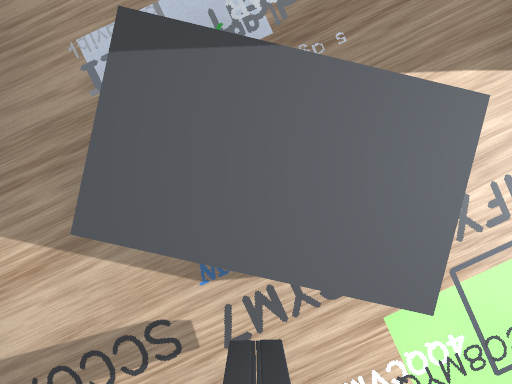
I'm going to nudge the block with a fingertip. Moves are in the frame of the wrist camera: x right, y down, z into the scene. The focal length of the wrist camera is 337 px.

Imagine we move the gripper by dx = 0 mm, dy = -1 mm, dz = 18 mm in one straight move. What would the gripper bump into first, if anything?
Nothing

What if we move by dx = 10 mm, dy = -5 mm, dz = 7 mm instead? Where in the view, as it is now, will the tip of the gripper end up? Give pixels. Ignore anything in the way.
(284, 330)
